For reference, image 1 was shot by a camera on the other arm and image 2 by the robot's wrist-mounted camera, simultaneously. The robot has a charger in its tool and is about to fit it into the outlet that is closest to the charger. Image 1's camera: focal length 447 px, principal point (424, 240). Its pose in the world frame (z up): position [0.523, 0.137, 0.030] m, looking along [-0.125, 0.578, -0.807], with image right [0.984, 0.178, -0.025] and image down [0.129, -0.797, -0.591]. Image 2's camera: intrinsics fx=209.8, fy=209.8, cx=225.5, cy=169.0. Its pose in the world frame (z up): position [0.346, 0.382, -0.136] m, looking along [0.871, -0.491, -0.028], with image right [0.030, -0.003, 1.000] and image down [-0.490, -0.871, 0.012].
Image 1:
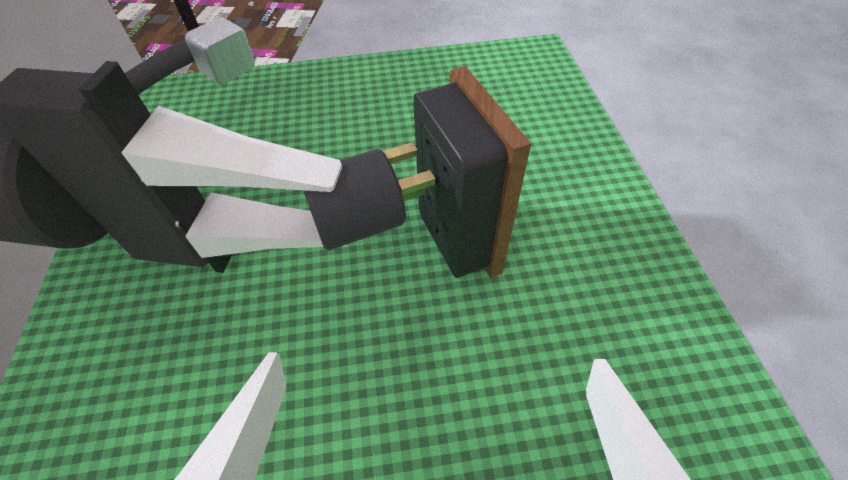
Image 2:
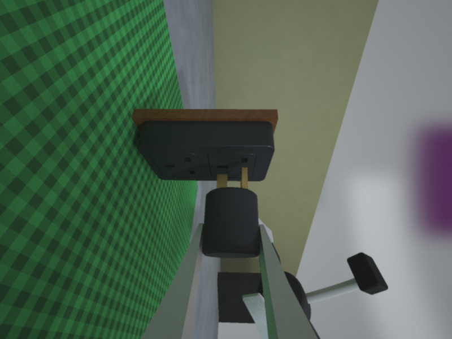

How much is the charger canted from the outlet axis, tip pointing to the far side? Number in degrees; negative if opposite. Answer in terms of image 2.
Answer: 0

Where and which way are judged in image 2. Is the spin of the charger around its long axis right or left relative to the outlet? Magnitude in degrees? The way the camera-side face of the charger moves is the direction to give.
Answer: 0 deg

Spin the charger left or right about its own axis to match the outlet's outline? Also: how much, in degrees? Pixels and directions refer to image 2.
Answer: 0 deg

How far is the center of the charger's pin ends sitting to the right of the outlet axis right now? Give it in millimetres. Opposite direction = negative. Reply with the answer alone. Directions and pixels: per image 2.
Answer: 0.1
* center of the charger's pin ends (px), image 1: (425, 175)
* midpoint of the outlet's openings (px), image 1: (437, 171)
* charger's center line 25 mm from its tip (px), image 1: (379, 190)
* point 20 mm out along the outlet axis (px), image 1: (401, 183)
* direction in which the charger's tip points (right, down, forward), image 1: [0.92, -0.33, 0.21]
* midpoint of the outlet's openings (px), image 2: (231, 166)
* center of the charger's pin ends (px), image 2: (231, 174)
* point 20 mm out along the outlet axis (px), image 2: (231, 189)
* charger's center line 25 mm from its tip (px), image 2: (231, 205)
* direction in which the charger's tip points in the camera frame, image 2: [0.02, -0.89, 0.46]
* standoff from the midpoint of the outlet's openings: 7.1 mm
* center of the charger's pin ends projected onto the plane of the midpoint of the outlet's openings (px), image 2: (231, 167)
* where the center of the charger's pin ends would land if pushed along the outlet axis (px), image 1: (437, 171)
